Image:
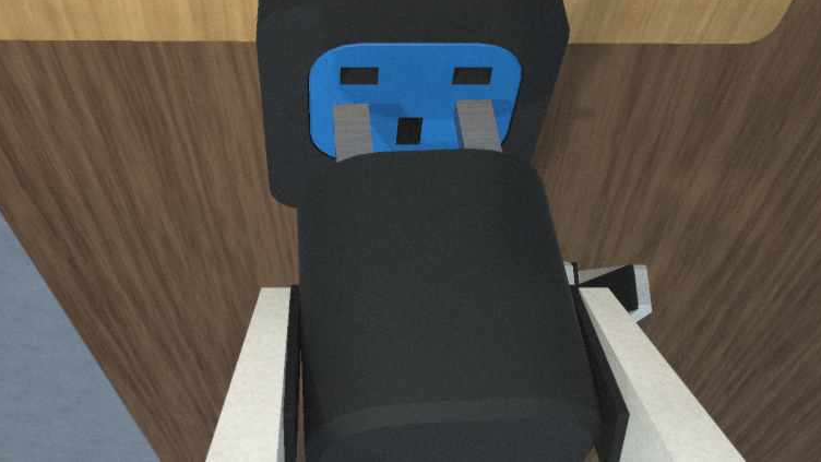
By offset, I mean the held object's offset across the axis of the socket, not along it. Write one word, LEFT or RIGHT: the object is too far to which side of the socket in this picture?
LEFT
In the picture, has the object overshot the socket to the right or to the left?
It has overshot to the left.
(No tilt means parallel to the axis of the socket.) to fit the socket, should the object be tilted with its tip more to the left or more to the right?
right
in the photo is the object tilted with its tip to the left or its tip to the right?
left
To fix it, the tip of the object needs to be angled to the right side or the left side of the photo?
It needs to be angled to the right side.
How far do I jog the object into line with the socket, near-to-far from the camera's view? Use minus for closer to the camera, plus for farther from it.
+5.9 mm
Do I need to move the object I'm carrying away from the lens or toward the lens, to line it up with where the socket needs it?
I need to move it away from the lens.
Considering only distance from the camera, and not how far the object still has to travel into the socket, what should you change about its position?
Move it farther from the camera
